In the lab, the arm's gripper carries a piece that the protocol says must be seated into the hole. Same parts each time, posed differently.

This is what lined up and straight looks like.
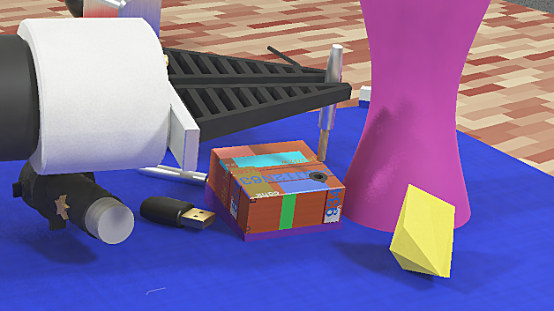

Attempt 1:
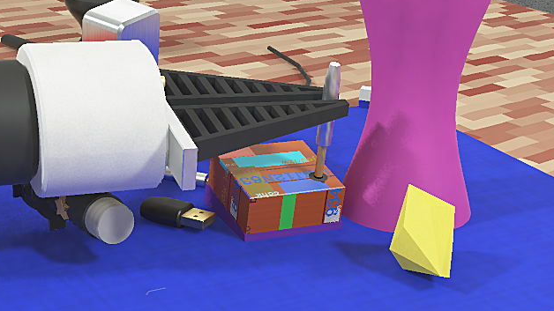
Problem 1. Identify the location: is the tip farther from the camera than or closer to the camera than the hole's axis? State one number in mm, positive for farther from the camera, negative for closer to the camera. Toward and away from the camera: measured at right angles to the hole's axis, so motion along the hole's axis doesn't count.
0.1
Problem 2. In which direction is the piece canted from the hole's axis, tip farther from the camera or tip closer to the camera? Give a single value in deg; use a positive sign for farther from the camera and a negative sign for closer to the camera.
0
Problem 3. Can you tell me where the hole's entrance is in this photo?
(318, 176)
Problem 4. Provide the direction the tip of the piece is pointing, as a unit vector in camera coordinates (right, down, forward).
[-0.17, 0.84, 0.51]

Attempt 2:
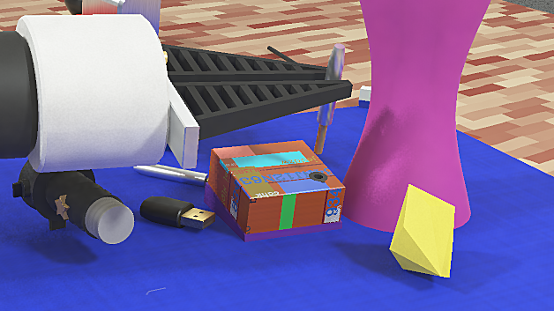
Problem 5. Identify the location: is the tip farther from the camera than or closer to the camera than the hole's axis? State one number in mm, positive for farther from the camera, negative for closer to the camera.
2.5
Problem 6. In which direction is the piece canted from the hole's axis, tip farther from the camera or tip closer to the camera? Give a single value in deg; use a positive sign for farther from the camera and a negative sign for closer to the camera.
7
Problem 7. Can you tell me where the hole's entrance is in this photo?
(318, 176)
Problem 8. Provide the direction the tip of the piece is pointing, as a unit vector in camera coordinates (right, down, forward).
[-0.21, 0.77, 0.60]
